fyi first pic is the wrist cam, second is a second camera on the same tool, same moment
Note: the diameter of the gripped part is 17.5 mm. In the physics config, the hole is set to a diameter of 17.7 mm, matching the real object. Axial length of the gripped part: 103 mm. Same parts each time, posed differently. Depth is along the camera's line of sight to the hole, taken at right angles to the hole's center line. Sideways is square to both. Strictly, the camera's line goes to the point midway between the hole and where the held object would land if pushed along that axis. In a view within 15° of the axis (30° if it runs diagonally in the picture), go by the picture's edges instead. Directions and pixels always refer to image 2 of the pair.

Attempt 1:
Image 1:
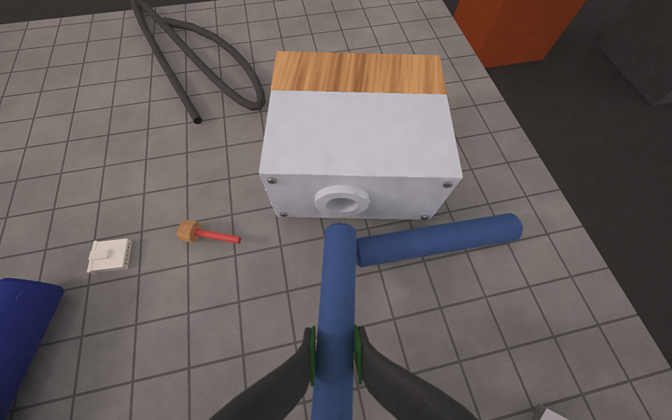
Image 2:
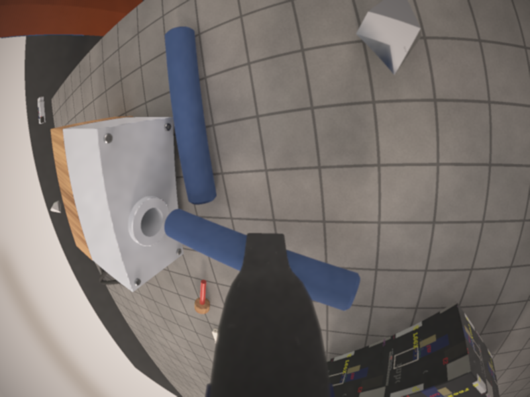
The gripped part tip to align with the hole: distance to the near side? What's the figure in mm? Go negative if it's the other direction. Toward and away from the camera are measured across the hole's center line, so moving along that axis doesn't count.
6.0

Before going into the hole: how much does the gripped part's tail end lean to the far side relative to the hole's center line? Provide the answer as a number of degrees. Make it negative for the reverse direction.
0
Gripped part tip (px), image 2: (173, 222)
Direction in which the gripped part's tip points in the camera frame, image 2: [-0.89, -0.26, 0.38]

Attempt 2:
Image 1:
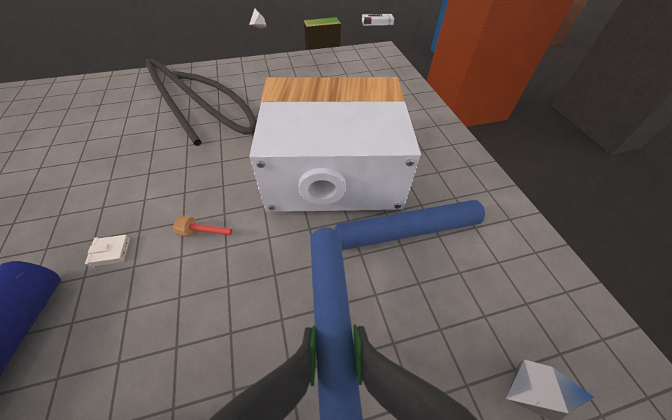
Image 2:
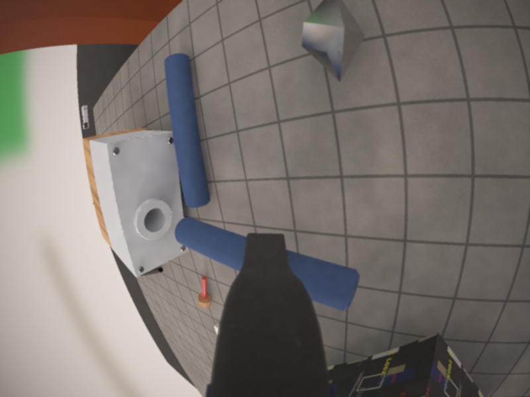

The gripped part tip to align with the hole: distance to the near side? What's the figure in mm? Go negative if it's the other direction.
2.6
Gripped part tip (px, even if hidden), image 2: (184, 230)
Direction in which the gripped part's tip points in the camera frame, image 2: [-0.82, -0.17, 0.55]

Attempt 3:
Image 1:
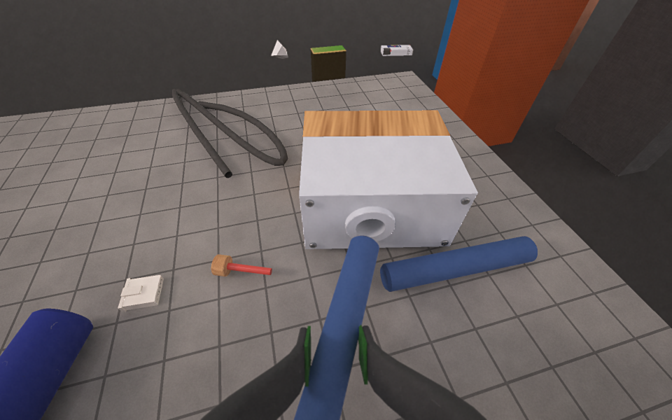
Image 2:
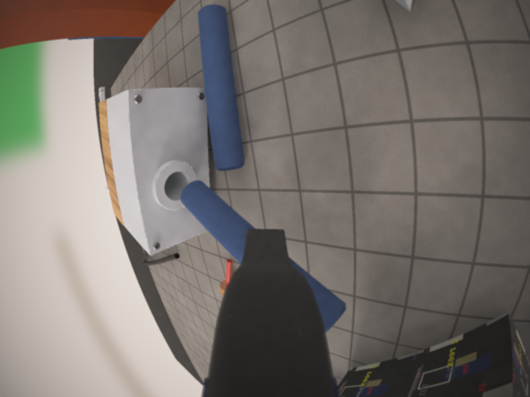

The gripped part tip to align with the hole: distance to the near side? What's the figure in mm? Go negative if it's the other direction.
6.6

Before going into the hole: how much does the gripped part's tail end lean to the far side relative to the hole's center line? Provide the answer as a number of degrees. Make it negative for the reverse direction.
10
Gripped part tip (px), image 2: (191, 191)
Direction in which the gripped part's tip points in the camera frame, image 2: [-0.70, -0.54, 0.47]

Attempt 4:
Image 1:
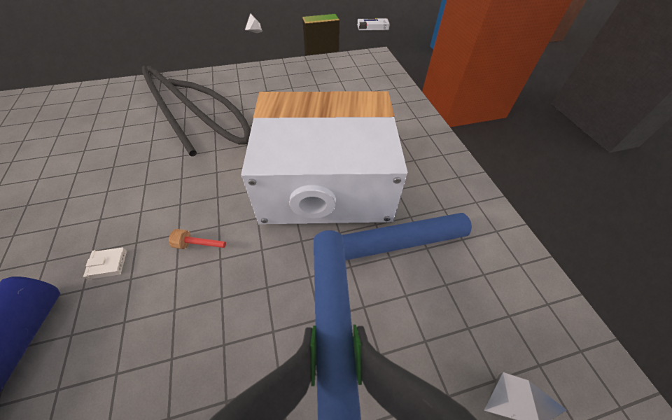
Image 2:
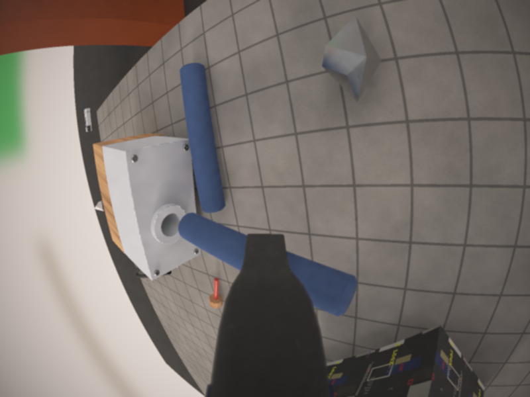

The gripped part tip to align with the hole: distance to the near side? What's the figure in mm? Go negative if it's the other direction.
-8.1

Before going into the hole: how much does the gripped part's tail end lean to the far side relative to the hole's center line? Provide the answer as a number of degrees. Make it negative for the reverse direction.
-3
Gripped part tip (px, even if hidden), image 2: (188, 225)
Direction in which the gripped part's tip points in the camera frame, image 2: [-0.79, -0.21, 0.58]
